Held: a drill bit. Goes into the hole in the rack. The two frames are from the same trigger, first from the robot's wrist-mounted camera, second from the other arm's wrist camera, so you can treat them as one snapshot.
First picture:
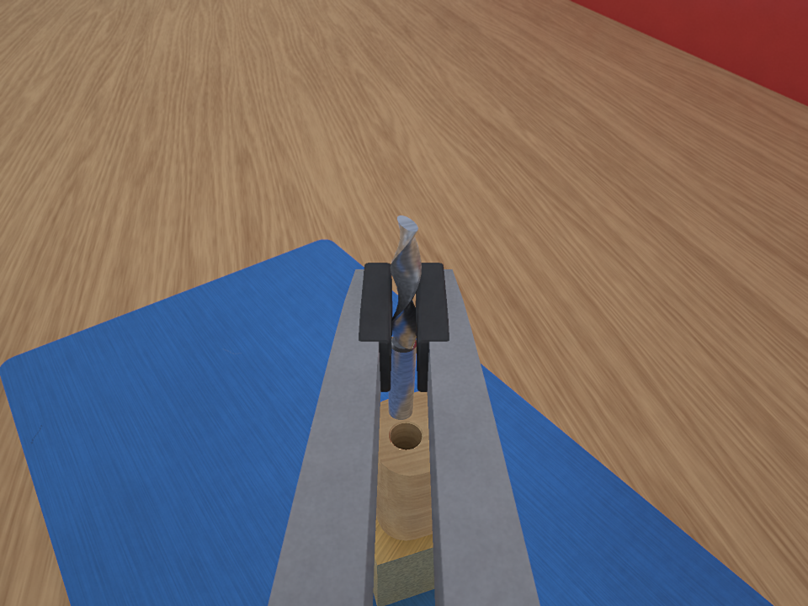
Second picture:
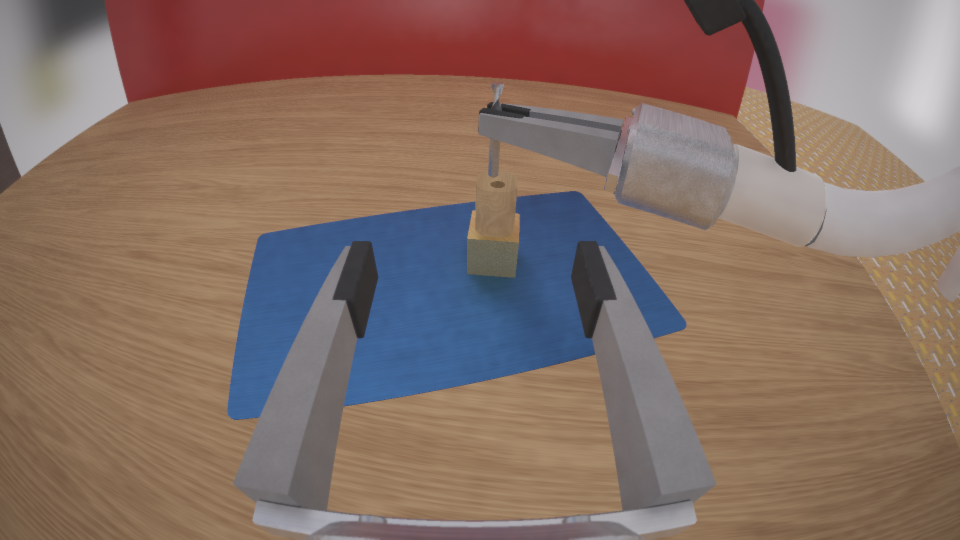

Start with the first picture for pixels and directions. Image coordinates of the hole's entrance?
x=406, y=435
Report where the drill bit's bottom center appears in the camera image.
x=400, y=411
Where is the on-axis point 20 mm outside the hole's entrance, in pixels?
x=408, y=392
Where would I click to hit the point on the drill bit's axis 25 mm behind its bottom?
x=402, y=353
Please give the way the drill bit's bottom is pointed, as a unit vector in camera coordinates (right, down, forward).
[-0.03, 0.76, 0.65]
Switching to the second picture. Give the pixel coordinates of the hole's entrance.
x=497, y=184
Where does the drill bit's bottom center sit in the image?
x=493, y=175
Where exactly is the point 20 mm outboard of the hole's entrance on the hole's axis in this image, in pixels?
x=499, y=159
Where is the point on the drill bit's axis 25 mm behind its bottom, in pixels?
x=494, y=142
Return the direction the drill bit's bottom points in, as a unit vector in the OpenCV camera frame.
[-0.02, 0.75, 0.66]
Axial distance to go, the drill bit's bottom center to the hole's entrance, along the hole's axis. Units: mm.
7.5 mm
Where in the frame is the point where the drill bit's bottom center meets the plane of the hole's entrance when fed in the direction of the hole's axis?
x=492, y=184
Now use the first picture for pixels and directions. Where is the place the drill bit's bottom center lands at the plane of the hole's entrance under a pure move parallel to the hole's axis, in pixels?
x=399, y=426
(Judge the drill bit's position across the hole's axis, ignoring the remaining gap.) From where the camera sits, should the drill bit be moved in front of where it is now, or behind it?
in front
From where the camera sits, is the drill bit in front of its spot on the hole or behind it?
behind
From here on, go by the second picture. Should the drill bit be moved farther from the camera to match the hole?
Yes
